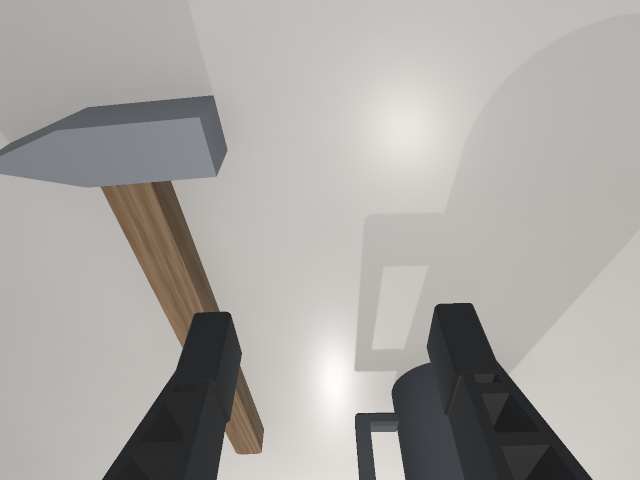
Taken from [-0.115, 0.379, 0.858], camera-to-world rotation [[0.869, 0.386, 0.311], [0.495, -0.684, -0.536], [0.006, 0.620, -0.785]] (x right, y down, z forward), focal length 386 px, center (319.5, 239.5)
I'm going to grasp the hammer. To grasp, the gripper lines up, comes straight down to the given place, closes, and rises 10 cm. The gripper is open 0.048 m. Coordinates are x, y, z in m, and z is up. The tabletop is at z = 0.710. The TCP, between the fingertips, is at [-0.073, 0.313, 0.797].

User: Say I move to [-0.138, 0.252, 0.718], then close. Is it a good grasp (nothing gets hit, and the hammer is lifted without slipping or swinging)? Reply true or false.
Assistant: true

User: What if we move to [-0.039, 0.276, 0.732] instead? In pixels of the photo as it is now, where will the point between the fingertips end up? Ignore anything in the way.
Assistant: [351, 285]

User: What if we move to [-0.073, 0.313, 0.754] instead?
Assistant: [328, 228]

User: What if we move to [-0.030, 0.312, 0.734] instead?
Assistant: [416, 242]

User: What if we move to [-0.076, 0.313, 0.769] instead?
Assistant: [322, 253]
